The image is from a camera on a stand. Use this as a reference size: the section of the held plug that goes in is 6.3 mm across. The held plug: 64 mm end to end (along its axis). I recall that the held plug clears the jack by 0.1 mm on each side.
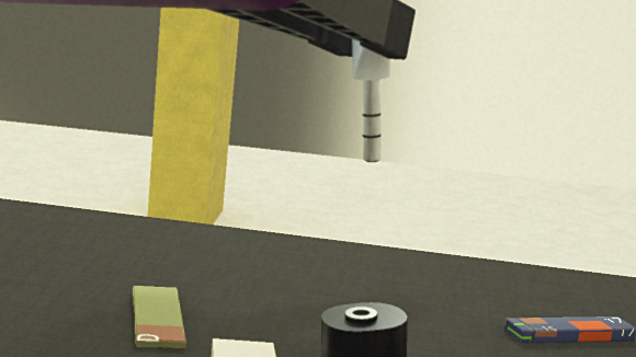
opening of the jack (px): [361, 312]
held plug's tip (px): [372, 161]
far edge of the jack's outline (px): [361, 309]
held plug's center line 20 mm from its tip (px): [371, 105]
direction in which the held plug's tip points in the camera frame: [0.08, 0.94, 0.32]
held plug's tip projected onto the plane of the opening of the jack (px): [372, 312]
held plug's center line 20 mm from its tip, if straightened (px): [372, 105]
